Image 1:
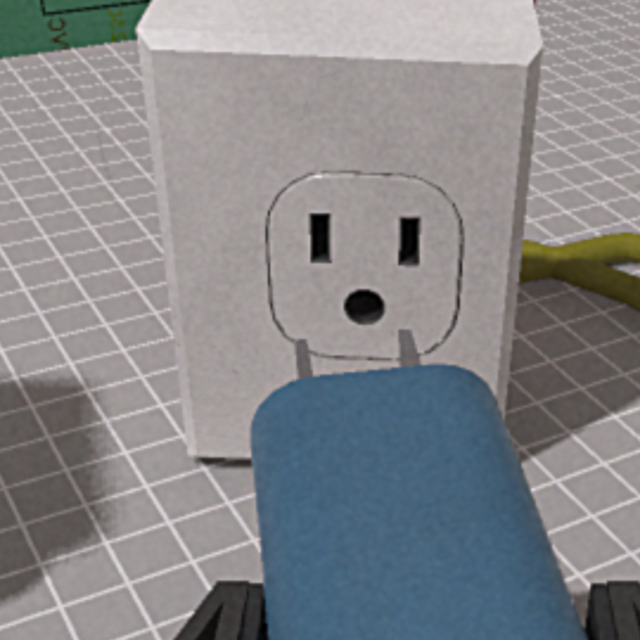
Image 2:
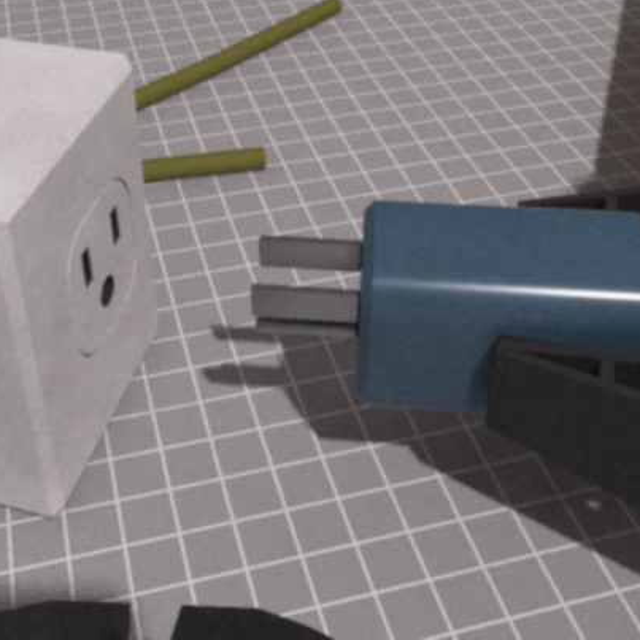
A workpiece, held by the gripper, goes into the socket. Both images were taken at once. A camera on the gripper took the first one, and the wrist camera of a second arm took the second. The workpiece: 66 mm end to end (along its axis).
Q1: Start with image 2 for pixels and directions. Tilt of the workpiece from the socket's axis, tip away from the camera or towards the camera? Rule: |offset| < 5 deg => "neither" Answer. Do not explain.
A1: towards

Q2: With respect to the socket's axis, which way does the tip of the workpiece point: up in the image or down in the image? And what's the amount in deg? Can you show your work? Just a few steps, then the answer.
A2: Tip at (256, 295)
50 mm back along its center line: (542, 312)
If it were straight, that would be at (544, 348)
The difference has a component of 35.5 px up in the image
At about 5.89 px/mm, that's 35.5 / 5.89 = 6.0 mm
Its rear end leans asin(6.0 / 50) = 7° that way, so its tip points down in the image
=> 7 deg down

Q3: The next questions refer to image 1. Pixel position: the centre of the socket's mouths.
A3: (364, 272)

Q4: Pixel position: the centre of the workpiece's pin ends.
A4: (355, 388)

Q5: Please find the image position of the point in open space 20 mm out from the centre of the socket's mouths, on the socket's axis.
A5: (358, 347)

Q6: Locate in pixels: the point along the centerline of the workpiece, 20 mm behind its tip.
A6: (377, 489)

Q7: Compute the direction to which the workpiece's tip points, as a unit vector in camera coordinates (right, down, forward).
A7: [-0.17, -0.64, 0.75]

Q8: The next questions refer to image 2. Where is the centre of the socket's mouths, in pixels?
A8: (104, 267)

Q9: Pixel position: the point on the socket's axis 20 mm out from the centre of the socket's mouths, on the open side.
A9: (206, 286)

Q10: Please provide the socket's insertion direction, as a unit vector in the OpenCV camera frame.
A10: [-0.96, -0.15, 0.25]

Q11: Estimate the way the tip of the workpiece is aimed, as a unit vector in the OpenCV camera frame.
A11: [-0.99, -0.05, 0.11]

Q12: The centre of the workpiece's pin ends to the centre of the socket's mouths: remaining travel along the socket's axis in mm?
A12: 29.5 mm

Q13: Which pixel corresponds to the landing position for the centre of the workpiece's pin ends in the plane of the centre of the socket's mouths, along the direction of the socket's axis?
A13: (104, 267)

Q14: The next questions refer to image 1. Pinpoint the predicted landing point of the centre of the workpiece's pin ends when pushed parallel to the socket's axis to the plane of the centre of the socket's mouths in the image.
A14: (365, 272)
